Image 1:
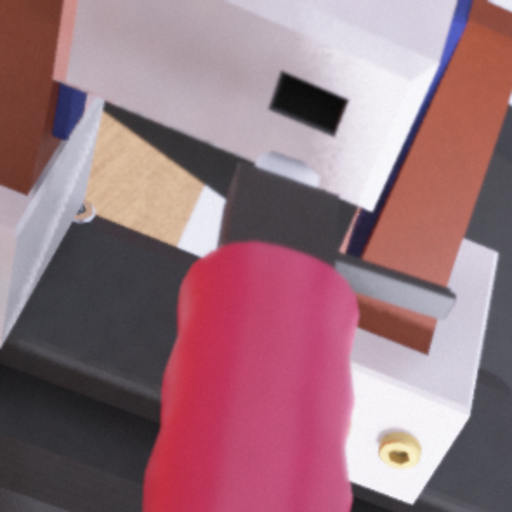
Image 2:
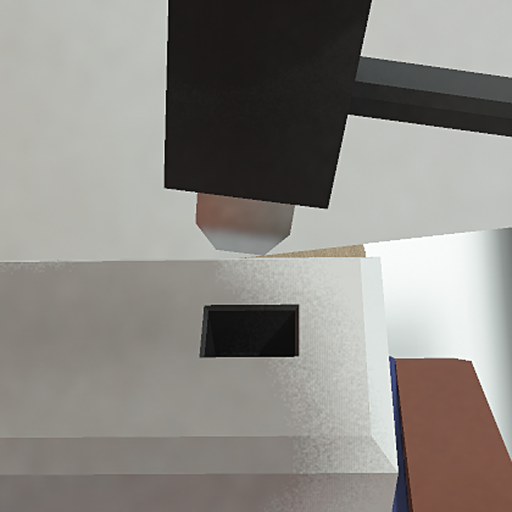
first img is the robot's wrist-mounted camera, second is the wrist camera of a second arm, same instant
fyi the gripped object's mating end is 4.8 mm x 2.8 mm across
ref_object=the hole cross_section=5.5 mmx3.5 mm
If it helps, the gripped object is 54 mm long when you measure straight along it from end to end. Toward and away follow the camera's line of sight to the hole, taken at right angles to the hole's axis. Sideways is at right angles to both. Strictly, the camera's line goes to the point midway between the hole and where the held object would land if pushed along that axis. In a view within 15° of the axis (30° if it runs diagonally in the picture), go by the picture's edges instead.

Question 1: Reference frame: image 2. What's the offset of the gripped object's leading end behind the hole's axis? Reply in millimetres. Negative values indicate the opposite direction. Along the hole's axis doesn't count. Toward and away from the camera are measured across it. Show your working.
Image 2: tip at (241,243), hole at (250,330)
Image 1: tip at (285,163), hole at (308,104)
Let g be the gap along the axis, d the offset away from image 2's camera, and s the offset to the right in image 2
s ≈ 0.0 mm
In image 2 it looks 4.7 mm out along the axis: 0.61 g + 0.8 d = 4.7
In image 1 it looks 4.8 mm out along the axis: 0.59 g - 0.8 d - 0.11 s = 4.8
Solving: g = 7.9 mm, d = -0.2 mm
So: -0.2
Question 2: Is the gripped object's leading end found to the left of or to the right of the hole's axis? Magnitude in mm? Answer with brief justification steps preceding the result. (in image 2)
Tip at (241,243), hole at (250,330)
Gap along the axis ≈ 7.9 mm
Pushed straight in, it lands at (250,332)
Its miss has a component of 0.5 px to the left
Scale that way ≈ 16.43 px/mm
Offset = 0.5 / 16.43 = 0.0 mm
So: 0.0 mm
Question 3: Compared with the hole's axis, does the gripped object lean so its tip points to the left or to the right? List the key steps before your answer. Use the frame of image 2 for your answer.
Tip at (241,243)
10 mm back along its center line: (260,77)
If it were straight, that would be at (225,86)
The difference has a component of 36.4 px to the right
At about 22.61 px/mm, that's 36.4 / 22.61 = 1.6 mm
Its rear end leans asin(1.6 / 10) = 9° that way, so its tip points to the left
So: left
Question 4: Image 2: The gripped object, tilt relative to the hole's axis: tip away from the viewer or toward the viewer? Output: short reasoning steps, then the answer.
If it were straight, the gripped object would be seen about 43° from end-on
It's seen about 48° from end-on
Its rear end leans 48 - 43 = 5° away from the viewer, so its tip points toward the viewer
So: toward
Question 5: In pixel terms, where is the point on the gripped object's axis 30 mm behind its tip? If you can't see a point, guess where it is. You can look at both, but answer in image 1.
(253,447)
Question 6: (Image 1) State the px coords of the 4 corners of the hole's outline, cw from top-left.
(283,73), (345,100), (332,134), (271,108)
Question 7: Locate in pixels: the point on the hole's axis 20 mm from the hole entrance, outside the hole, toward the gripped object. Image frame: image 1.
(246,263)
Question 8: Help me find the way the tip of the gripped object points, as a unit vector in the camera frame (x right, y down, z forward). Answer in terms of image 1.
[0.03, -0.77, 0.64]
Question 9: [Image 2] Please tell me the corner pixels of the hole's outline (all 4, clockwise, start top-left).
(207,308), (295,307), (295,353), (203,354)
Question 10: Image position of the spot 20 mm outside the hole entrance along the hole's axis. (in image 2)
(221,43)
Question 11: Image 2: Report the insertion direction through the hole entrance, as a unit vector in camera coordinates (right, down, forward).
[0.02, 0.62, 0.79]
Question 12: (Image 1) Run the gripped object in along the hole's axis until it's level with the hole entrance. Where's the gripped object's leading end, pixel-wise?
(307,106)
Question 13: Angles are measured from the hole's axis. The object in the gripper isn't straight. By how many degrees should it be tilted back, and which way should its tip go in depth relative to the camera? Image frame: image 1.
5°, tip toward the camera
